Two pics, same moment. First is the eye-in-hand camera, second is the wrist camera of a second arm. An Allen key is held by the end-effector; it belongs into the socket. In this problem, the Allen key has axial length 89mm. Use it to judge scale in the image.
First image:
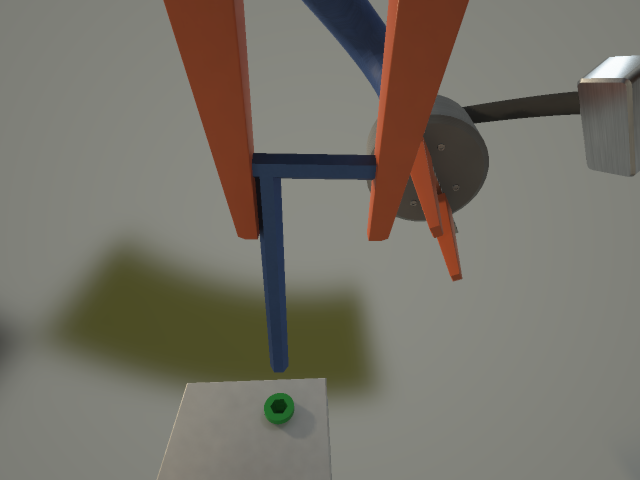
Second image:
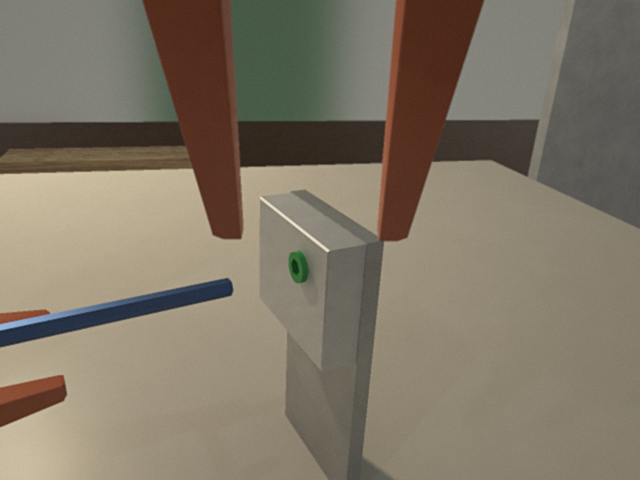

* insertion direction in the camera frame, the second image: [0.88, -0.15, 0.45]
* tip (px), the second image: (230, 286)
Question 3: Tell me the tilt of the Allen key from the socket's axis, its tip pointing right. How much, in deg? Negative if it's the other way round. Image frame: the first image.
-2
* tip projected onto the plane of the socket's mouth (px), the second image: (297, 273)
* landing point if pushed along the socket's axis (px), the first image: (284, 409)
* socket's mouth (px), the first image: (279, 406)
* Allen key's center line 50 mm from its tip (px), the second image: (94, 315)
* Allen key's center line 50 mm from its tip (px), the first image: (273, 267)
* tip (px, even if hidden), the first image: (279, 366)
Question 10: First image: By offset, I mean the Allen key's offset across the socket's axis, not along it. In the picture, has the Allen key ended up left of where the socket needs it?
No
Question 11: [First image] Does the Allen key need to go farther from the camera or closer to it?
Farther from the camera, by 1.9 mm.
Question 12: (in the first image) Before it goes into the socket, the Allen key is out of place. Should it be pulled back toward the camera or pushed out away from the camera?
Pushed out
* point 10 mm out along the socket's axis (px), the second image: (273, 271)
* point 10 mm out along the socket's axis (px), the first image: (277, 392)
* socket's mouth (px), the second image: (295, 267)
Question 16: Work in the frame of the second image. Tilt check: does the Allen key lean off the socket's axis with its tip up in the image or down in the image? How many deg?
up, 1 degree
